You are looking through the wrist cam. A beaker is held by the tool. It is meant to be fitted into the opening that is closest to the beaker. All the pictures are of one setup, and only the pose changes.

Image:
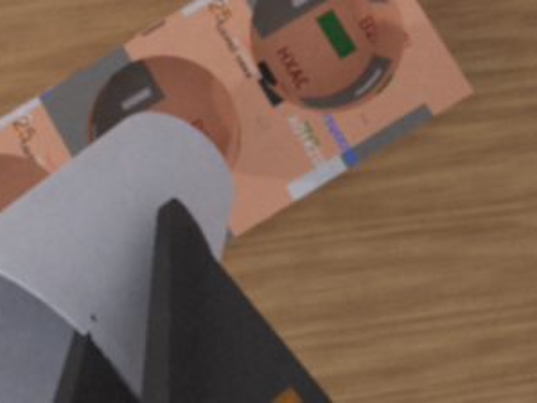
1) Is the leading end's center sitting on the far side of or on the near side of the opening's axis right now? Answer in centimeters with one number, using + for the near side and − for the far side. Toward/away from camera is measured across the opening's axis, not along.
-0.4
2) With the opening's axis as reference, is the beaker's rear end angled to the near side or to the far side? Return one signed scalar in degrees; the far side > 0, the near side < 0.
25
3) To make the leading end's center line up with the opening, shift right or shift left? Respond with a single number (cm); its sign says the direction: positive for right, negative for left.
-0.3
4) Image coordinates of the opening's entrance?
[163, 133]

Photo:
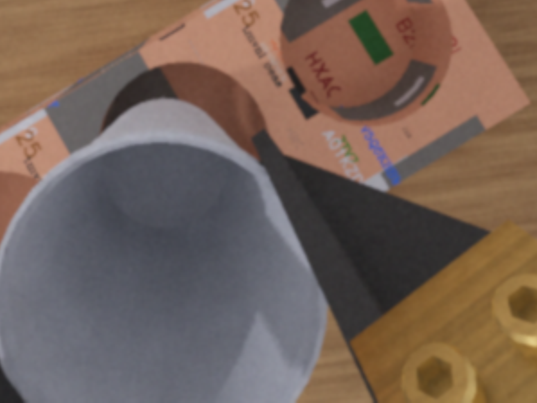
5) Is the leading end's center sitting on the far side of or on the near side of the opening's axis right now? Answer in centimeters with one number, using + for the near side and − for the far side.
-0.5
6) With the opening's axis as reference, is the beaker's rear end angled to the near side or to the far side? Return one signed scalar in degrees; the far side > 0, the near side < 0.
2
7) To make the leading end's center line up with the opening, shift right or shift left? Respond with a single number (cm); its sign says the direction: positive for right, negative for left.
0.5
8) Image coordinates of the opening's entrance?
[184, 149]

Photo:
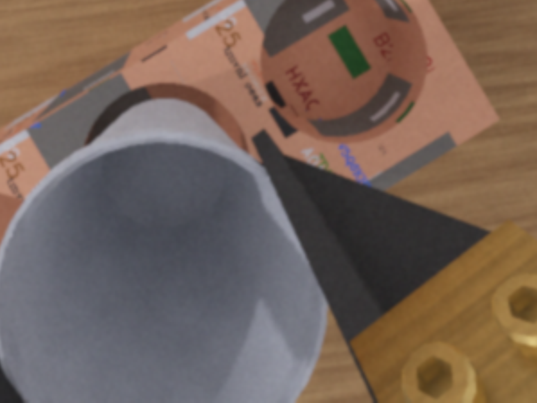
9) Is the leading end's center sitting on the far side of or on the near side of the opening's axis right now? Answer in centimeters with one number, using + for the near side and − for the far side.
0.3
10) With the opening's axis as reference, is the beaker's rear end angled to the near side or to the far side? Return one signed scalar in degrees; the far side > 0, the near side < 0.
0
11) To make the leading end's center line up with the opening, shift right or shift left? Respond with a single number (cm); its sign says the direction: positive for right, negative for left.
0.0
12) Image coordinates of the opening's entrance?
[165, 167]

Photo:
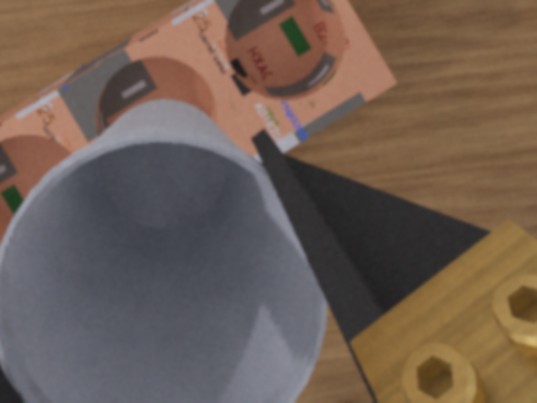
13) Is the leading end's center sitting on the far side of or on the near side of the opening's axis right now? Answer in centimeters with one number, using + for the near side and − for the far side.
0.5
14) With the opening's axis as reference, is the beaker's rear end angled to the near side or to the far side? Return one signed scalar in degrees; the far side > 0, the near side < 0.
0
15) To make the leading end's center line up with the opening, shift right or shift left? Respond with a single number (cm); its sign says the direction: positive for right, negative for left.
-0.4
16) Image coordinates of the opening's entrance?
[157, 117]

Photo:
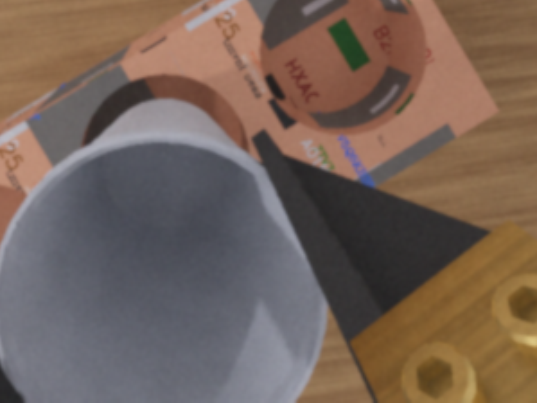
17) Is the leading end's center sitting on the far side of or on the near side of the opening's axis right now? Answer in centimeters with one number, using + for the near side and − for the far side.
0.0
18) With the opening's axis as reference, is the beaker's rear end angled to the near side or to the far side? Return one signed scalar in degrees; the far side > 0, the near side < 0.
0
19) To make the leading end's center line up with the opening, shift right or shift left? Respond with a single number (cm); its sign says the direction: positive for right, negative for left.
0.0
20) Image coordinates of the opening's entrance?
[165, 159]

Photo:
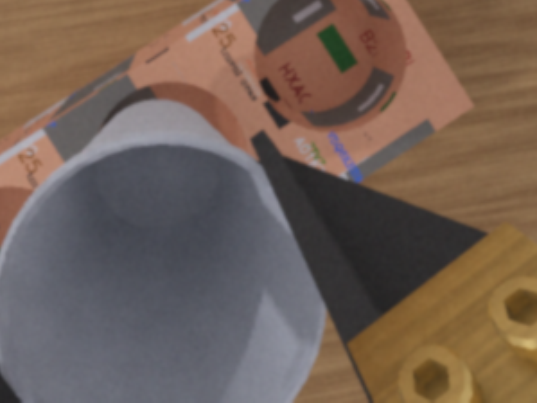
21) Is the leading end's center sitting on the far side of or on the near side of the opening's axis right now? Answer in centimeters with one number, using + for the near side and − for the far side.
0.5
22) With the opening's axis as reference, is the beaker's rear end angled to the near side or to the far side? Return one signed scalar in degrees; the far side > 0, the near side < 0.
0
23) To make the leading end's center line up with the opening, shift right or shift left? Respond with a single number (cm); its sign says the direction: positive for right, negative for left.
0.4
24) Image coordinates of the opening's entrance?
[171, 159]

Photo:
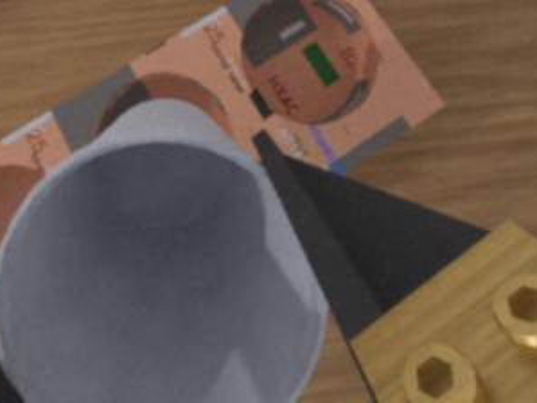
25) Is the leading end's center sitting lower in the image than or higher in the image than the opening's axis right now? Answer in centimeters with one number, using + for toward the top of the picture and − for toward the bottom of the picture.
-0.3
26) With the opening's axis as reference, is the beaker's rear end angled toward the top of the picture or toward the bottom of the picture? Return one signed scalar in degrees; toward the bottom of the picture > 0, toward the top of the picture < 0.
16
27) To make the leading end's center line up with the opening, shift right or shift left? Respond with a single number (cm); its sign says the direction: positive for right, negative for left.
-0.2
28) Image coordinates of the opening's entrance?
[163, 144]

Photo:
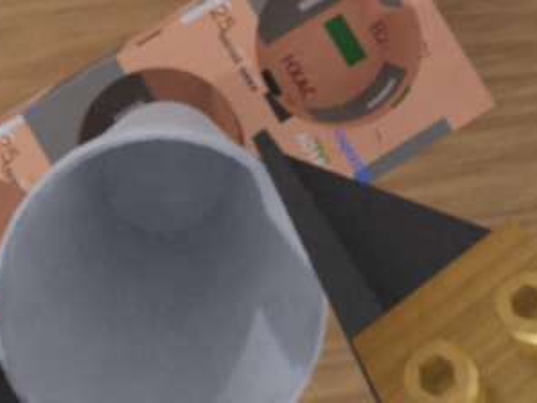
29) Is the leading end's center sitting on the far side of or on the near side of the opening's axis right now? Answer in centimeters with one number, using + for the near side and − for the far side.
-0.3
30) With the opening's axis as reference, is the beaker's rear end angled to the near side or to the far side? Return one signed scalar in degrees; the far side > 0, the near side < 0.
0
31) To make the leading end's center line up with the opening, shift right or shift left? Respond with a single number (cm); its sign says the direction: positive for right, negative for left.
-0.2
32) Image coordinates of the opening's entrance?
[160, 152]
